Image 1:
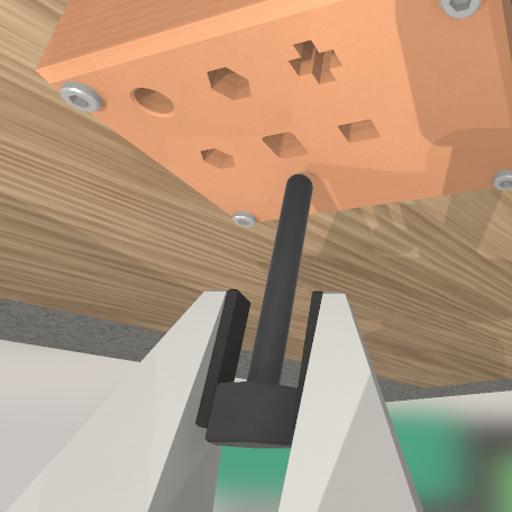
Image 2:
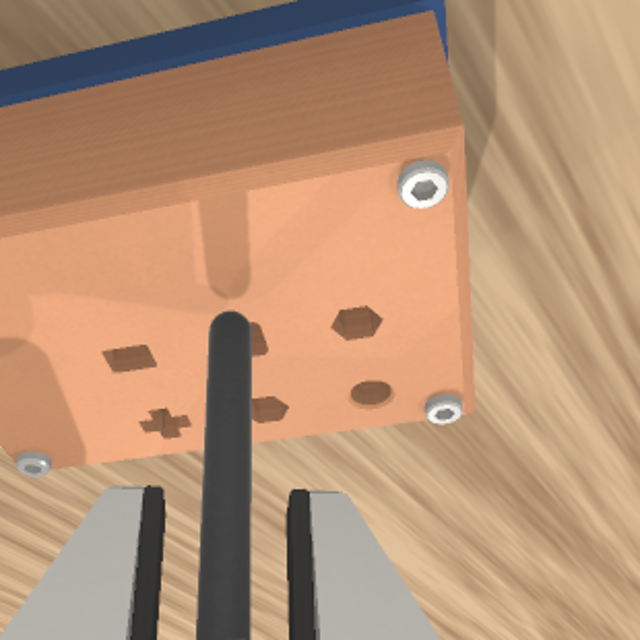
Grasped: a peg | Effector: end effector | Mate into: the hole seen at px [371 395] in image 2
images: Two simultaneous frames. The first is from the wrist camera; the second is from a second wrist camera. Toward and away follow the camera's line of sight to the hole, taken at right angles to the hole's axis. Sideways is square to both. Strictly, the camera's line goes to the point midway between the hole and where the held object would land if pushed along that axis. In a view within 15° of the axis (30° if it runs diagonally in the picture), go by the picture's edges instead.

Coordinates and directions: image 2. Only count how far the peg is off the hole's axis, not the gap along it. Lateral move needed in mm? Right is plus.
21 mm
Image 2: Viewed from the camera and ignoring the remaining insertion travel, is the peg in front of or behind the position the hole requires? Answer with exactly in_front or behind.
in_front
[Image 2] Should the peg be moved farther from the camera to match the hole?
Yes
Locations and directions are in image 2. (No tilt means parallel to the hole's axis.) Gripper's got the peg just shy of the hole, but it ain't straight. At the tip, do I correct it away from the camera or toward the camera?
Away
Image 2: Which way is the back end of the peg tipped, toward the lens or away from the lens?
Away from the lens
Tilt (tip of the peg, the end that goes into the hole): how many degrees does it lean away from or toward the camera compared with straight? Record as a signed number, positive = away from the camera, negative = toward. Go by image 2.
-2°
